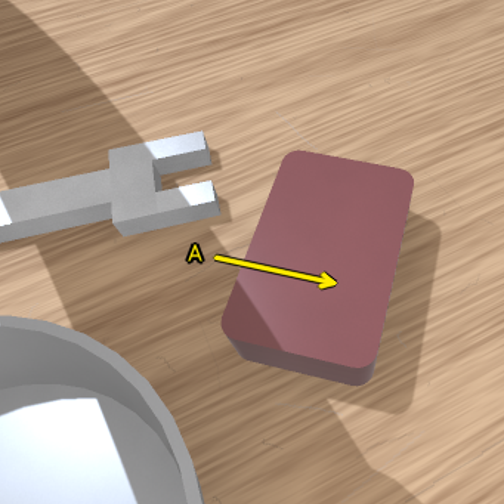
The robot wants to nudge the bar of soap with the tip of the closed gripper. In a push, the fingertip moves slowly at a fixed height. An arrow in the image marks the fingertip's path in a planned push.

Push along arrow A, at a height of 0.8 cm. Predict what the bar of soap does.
It slides, and turns counterclockwise by about 20° (seen from above).
